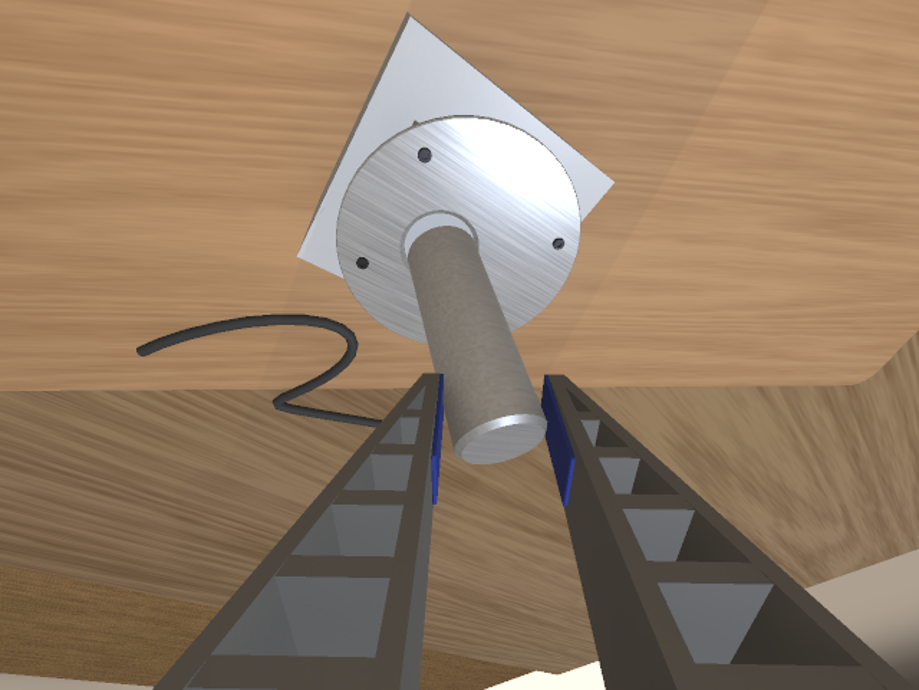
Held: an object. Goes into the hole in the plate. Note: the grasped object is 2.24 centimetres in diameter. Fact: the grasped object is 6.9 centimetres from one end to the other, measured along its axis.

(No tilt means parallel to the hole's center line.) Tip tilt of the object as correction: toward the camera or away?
As correction, the tip should be tilted 13.3° away from the camera.
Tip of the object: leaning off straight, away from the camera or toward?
Toward
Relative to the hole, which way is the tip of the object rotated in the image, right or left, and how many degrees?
Left, 5.6 degrees
